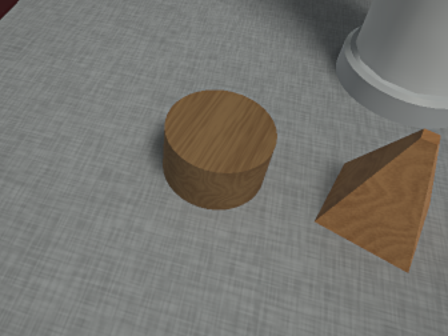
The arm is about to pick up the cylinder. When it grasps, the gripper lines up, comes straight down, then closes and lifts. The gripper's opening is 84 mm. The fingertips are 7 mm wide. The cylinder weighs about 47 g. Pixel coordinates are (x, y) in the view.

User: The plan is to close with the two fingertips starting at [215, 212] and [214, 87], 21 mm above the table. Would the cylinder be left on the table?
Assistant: No.
